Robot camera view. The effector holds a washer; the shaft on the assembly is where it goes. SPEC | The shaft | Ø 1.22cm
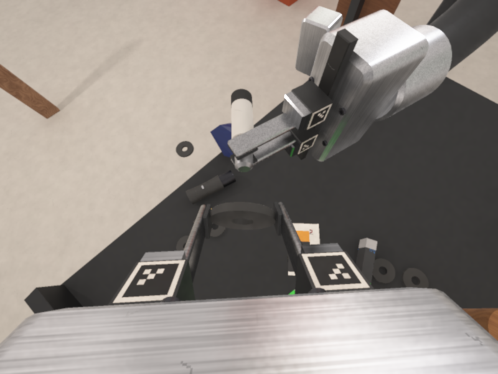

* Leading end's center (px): (243, 213)
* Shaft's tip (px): (244, 169)
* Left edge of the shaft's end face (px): (238, 169)
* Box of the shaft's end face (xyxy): [238, 166, 250, 172]
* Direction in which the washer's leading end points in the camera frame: [0.03, -0.91, 0.42]

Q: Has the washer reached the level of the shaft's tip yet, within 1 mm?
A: No
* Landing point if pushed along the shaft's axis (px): (241, 165)
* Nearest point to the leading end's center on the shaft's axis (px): (246, 215)

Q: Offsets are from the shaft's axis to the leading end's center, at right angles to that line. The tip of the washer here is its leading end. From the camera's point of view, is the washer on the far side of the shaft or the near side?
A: The near side

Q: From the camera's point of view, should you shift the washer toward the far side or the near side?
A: The far side

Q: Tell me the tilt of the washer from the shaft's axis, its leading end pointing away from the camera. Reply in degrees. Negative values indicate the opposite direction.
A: 3

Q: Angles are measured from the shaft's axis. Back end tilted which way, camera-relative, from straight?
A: Toward the camera.

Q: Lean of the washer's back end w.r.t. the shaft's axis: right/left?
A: Left

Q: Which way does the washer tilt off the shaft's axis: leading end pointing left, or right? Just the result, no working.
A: Right

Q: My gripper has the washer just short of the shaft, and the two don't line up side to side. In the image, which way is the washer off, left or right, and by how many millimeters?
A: Left, 2 mm

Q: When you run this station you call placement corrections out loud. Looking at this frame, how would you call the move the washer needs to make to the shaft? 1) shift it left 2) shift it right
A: 2
